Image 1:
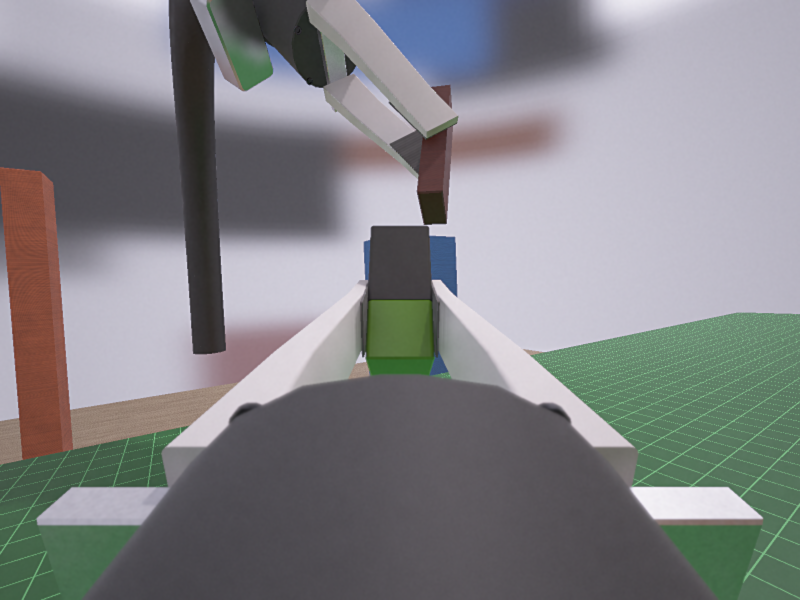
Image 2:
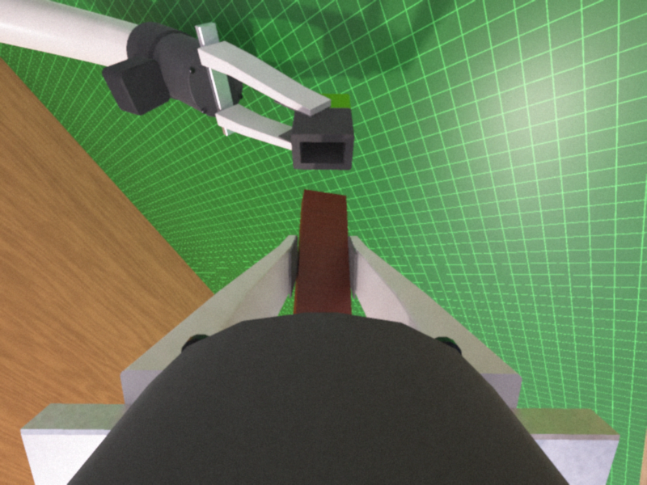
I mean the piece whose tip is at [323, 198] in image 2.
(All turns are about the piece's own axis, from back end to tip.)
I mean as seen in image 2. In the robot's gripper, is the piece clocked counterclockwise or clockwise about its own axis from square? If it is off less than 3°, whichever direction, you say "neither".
Clockwise

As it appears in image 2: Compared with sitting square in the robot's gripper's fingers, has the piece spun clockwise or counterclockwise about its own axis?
Clockwise

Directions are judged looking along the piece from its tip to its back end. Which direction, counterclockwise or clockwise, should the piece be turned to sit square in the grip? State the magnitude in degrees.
Clockwise, 11°

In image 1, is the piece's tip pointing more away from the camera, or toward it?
Toward

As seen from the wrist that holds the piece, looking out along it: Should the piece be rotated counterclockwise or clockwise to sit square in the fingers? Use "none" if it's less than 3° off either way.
Counterclockwise
